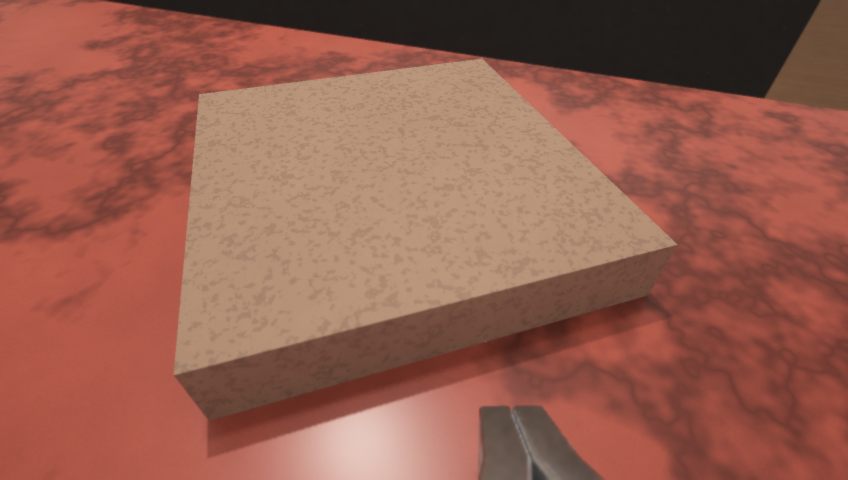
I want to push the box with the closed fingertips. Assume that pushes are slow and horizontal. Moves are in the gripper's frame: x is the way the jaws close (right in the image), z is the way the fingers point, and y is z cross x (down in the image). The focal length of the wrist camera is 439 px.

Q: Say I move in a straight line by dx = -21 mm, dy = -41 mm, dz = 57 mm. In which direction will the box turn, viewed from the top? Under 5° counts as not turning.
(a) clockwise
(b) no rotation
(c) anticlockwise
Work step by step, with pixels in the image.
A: The push goes from (510, 446) to (419, 238).
In the image, it goes mostly up.
The center of mass is at (390, 179). Projected to the push's height, it's at (390, 172).
The push's line passes through the center of mass.
Pushing up, through the center of mass, slides it with almost no turn.
Answer: b
